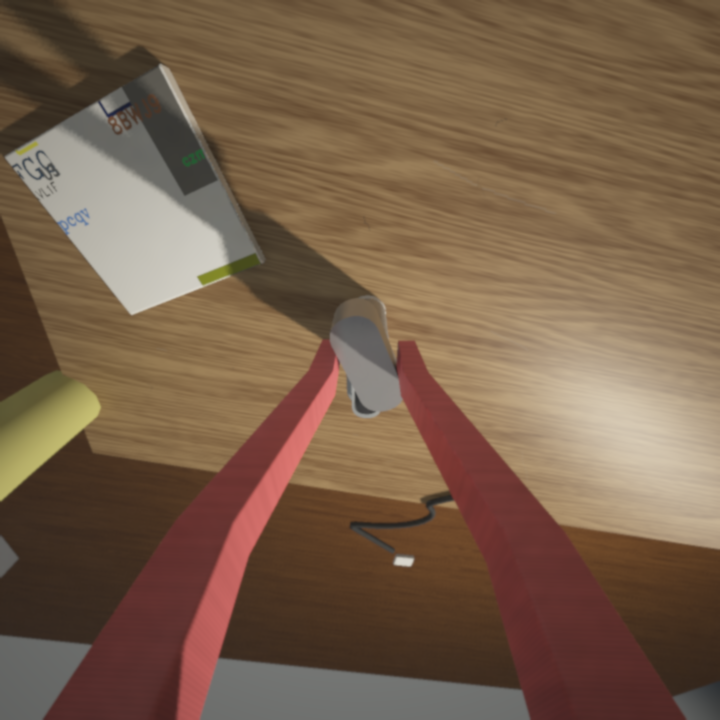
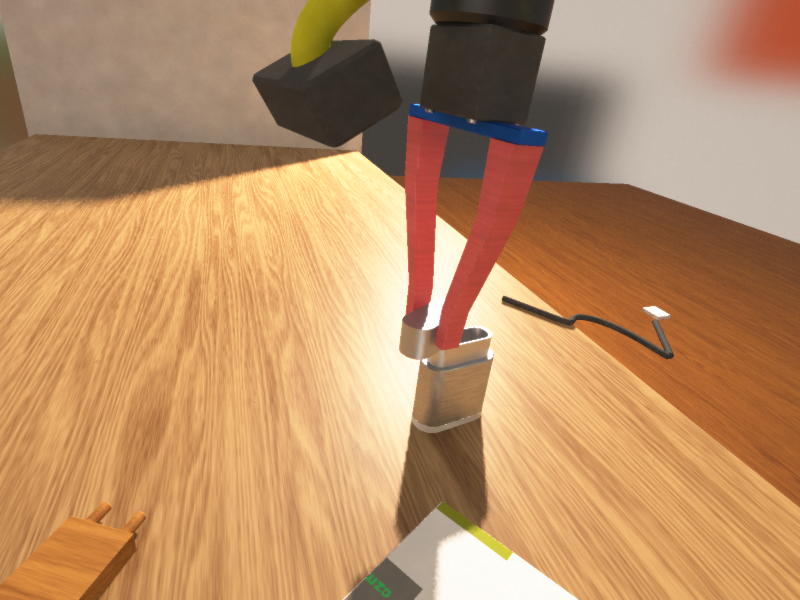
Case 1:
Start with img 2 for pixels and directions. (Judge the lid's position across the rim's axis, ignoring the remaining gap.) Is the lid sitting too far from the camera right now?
No
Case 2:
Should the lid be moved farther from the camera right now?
Yes
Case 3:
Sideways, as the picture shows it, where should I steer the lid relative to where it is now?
Further right
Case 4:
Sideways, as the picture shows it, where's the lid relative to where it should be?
Too far left
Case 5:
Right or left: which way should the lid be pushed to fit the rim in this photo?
It should be pushed to the right.
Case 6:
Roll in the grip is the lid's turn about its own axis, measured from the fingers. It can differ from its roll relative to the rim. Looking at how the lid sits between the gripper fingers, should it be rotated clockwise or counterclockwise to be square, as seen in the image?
Clockwise
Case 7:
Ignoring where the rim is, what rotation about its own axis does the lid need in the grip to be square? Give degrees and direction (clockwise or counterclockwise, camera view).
22° clockwise
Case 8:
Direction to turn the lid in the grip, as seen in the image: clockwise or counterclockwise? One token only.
clockwise
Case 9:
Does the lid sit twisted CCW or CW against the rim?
It sits twisted 22° CCW.
